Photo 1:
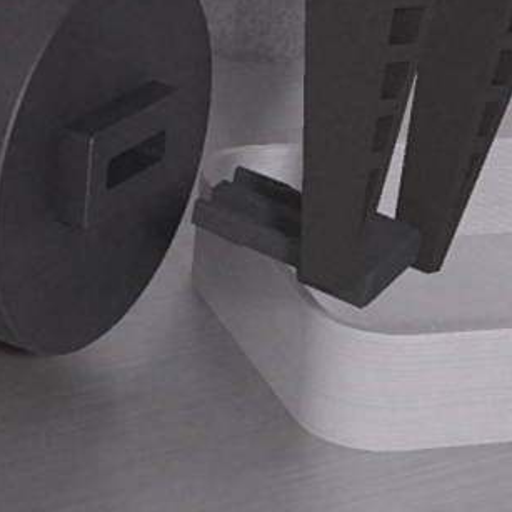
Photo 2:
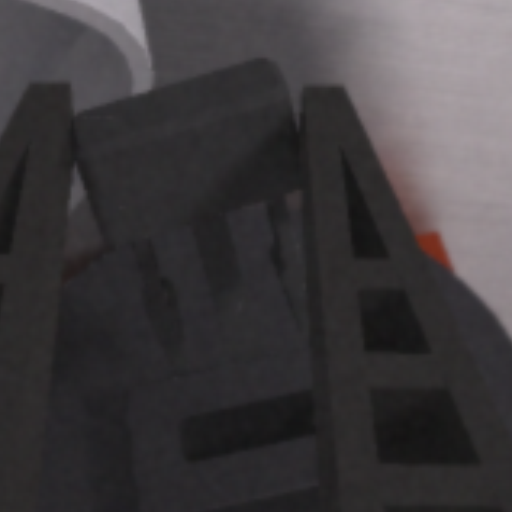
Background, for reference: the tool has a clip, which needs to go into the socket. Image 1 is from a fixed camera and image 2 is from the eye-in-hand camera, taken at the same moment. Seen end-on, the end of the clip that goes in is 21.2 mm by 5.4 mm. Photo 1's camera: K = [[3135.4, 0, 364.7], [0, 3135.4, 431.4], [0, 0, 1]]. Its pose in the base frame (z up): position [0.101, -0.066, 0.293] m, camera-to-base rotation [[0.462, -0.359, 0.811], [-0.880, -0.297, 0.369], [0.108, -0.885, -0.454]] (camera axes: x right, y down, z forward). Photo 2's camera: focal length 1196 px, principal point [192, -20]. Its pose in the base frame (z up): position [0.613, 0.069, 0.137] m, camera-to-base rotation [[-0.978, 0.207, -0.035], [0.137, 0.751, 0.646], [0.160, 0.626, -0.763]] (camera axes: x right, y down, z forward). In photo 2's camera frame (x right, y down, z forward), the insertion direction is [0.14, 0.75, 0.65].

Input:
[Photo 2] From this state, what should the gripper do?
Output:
Tilt the clip's rear end 3° to the right and 7° nearer to the camera, pivoting on its tip. Twist it 4° clockwise, as seen from its rear end. Shift the clip 2 mm nearer to the camera. Then guide it straight in.
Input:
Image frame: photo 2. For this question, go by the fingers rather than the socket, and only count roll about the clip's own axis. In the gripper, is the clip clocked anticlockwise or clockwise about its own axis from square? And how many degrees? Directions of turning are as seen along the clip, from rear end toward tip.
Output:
13° anticlockwise
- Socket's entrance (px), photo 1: [136, 159]
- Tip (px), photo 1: [215, 193]
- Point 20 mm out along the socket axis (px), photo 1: [222, 186]
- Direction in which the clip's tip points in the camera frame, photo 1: [-0.88, -0.39, 0.27]
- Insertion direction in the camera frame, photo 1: [-0.88, -0.30, 0.37]
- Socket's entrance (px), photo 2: [259, 423]
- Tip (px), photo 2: [240, 336]
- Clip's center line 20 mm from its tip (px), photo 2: [210, 228]
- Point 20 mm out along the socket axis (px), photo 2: [243, 343]
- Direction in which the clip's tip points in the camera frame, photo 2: [0.20, 0.81, 0.54]
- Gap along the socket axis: 19 mm
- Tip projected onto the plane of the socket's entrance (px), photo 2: [255, 409]
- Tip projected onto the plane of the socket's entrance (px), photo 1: [136, 169]
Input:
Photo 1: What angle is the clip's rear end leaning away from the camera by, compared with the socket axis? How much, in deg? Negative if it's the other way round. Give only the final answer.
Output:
6
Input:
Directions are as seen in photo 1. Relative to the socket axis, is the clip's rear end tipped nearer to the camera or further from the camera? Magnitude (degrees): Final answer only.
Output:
6° further
